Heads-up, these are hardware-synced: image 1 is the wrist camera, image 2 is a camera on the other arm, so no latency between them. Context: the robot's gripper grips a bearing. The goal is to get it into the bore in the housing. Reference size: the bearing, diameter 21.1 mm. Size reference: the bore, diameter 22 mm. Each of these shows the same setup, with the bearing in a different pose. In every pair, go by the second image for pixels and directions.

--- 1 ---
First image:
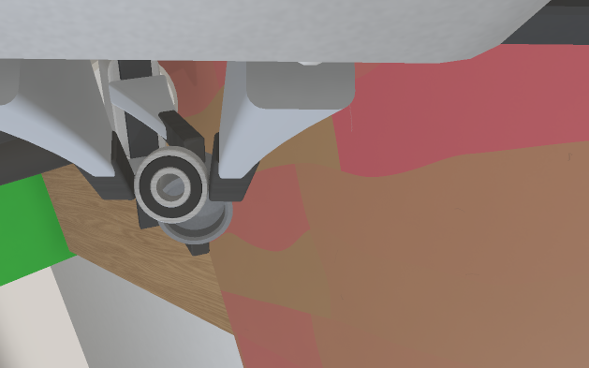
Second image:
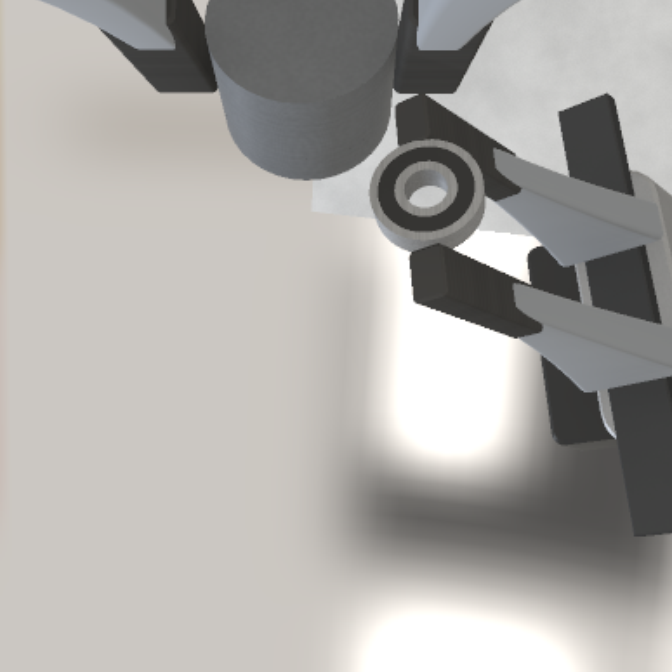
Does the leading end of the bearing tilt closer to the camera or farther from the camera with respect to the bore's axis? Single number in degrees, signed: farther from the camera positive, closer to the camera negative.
+3.6
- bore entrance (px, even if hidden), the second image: [308, 105]
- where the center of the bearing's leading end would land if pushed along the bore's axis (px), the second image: [436, 131]
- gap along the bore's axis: 21.9 mm

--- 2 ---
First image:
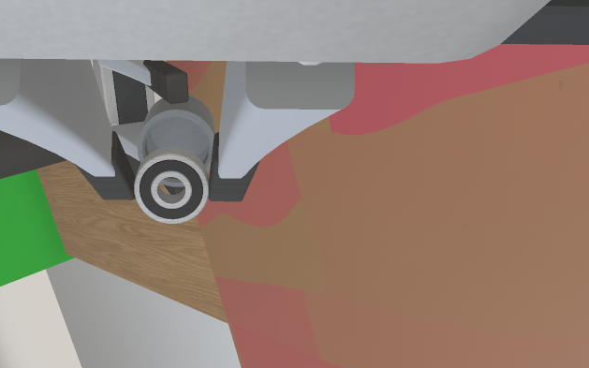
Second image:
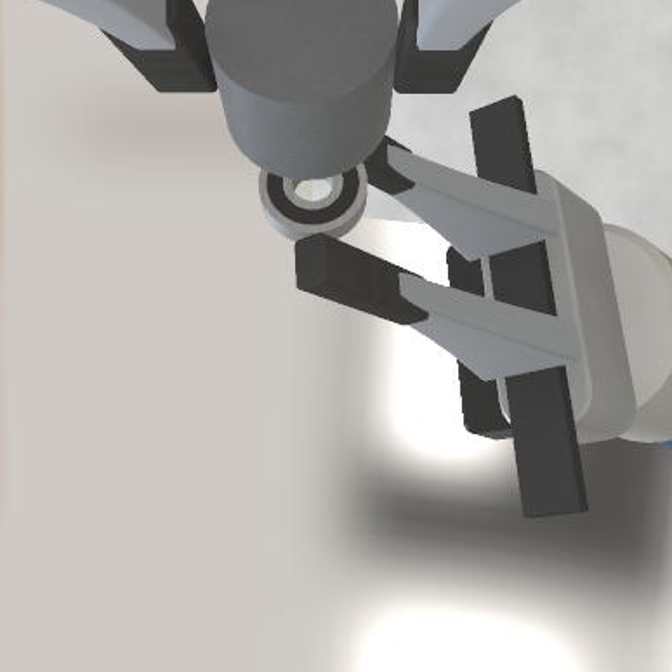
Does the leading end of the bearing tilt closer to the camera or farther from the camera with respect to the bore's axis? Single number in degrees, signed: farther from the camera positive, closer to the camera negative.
+0.2
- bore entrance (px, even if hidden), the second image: [308, 105]
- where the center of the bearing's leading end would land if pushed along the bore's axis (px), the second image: [307, 105]
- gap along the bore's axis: 29.3 mm

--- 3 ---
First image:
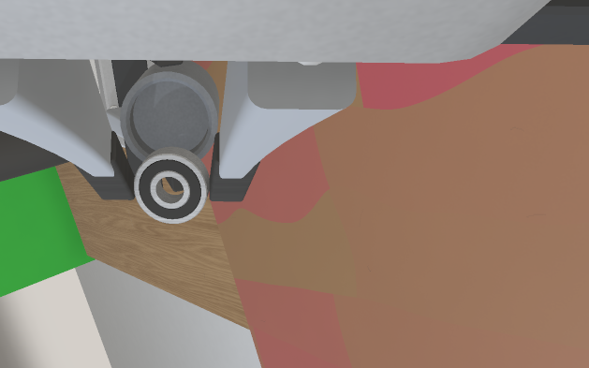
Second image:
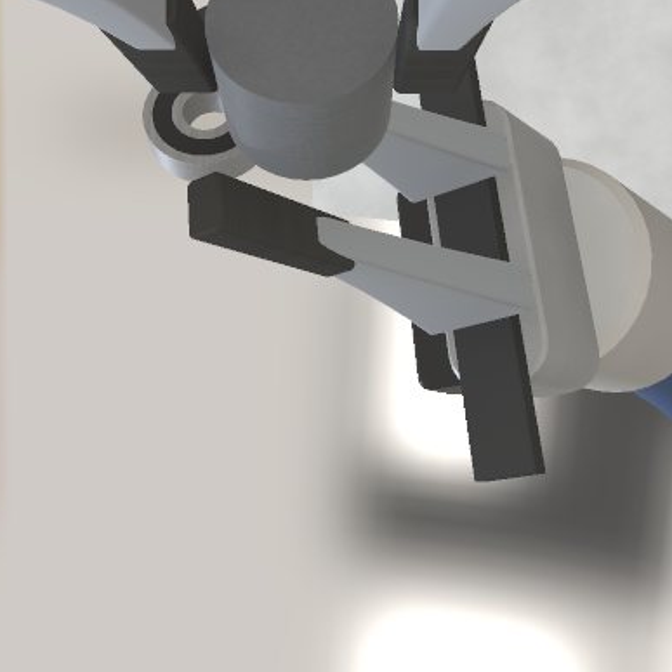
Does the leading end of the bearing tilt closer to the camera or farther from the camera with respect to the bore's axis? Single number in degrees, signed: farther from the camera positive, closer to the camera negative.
+5.6
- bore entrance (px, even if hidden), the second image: [308, 105]
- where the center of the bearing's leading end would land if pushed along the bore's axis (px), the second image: [205, 106]
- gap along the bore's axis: 1.2 mm

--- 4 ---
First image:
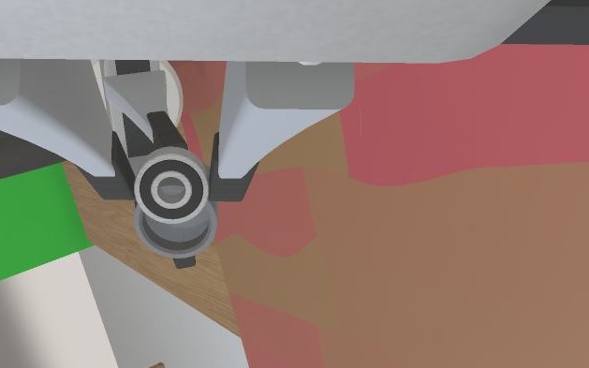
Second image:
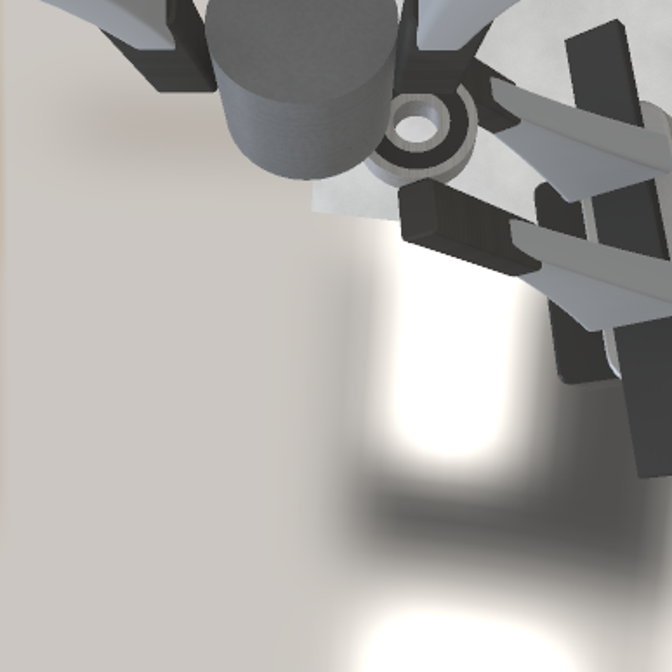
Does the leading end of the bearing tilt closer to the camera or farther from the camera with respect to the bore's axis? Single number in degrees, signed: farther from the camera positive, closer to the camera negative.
-4.1
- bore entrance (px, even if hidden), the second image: [308, 105]
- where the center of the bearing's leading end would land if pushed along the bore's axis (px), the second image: [419, 98]
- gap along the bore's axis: 7.8 mm

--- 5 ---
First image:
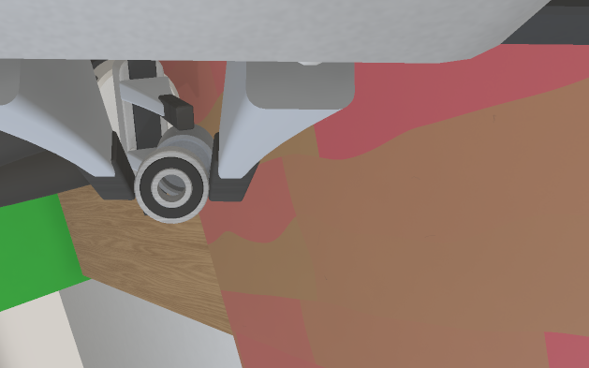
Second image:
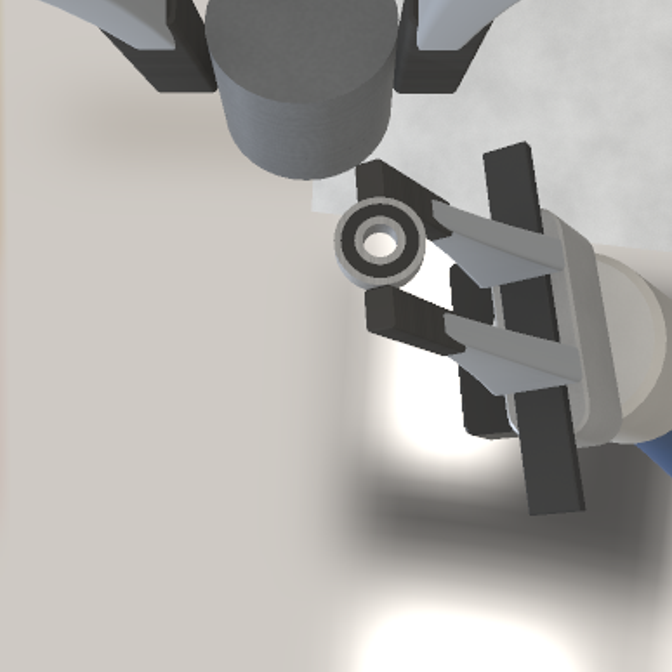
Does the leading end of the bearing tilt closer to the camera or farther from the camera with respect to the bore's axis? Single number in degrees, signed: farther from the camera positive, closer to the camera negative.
-2.9
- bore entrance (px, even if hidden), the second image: [308, 105]
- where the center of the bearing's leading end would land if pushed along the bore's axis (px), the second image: [393, 97]
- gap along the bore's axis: 63.5 mm
